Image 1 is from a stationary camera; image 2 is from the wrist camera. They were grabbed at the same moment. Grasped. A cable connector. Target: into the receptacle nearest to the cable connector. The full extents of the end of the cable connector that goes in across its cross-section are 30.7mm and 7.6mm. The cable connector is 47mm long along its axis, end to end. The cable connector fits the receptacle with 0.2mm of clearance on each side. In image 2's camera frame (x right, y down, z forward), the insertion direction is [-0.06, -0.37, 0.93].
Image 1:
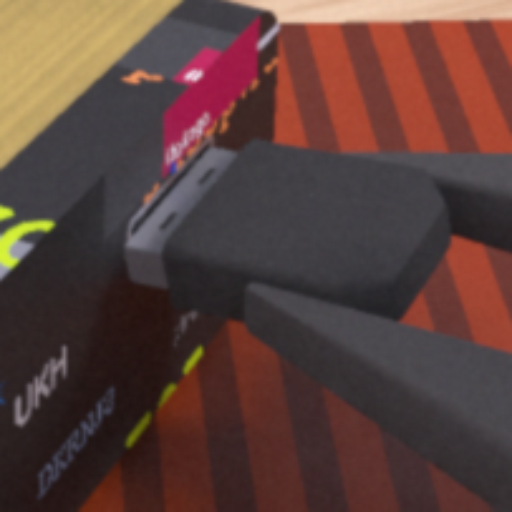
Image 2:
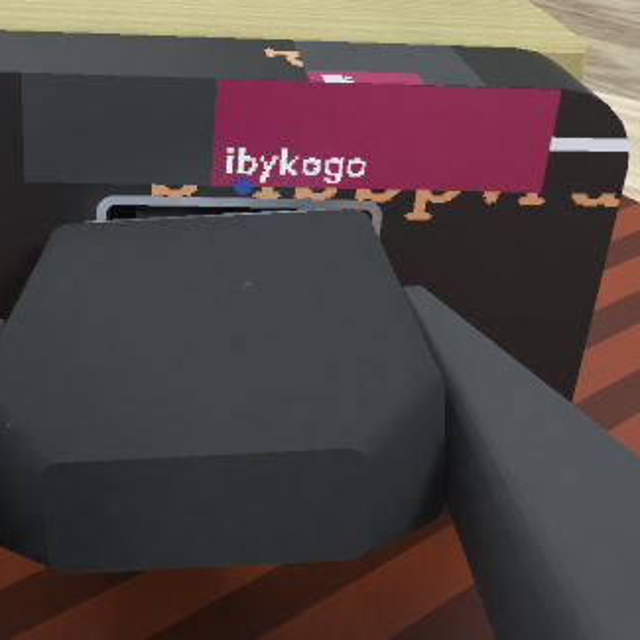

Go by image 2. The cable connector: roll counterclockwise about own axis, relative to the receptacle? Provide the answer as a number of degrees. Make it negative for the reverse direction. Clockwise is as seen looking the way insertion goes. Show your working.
Across its tip, its midline runs from (82, 251) to (346, 237)
Matched to the receptacle, that would run from (82, 238) to (345, 250)
So it's rolled about 6° counterclockwise
Answer: 6

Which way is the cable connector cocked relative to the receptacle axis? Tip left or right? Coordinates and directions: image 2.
right

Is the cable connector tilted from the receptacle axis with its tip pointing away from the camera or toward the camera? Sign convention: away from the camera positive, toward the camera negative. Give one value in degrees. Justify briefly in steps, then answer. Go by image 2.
If it were straight, the cable connector would be seen about 30° from end-on
It's seen about 22° from end-on
Its rear end leans 30 - 22 = 8° toward the camera, so its tip points away from the camera
Answer: 8
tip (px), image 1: (171, 212)
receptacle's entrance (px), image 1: (171, 200)
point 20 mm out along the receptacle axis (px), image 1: (277, 231)
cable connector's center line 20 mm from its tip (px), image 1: (273, 232)
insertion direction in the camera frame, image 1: [-0.90, -0.21, 0.38]
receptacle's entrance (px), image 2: (239, 237)
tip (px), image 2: (214, 244)
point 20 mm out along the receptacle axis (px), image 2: (254, 339)
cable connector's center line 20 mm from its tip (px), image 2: (211, 323)
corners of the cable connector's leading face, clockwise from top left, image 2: (79, 221), (345, 206), (346, 268), (85, 282)
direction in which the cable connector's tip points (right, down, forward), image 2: [0.00, -0.23, 0.97]
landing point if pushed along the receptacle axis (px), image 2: (213, 238)
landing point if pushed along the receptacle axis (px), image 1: (163, 210)

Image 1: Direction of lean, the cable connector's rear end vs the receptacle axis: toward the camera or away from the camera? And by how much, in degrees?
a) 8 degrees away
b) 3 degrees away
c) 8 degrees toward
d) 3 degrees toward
c

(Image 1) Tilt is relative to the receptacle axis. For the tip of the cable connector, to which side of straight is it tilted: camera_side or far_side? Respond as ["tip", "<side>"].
["tip", "far_side"]
